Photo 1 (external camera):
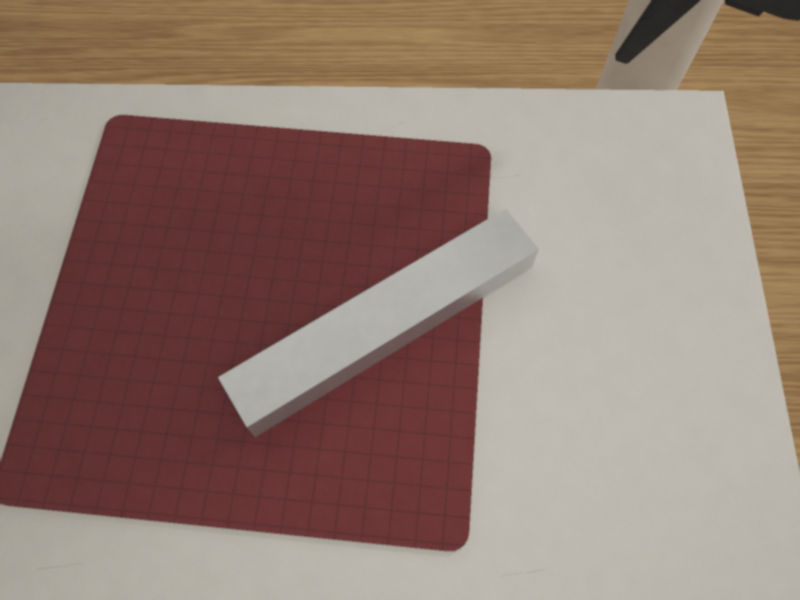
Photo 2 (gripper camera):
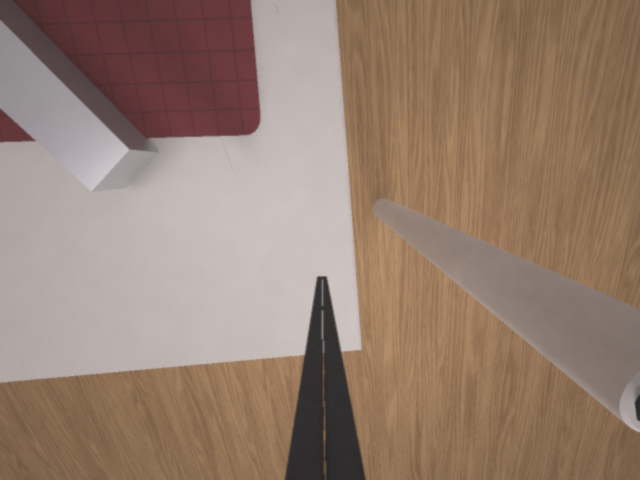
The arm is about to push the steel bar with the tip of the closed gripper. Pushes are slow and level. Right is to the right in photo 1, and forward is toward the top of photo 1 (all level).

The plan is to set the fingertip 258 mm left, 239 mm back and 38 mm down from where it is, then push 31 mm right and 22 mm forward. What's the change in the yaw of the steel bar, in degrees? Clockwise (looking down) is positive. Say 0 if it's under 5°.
0
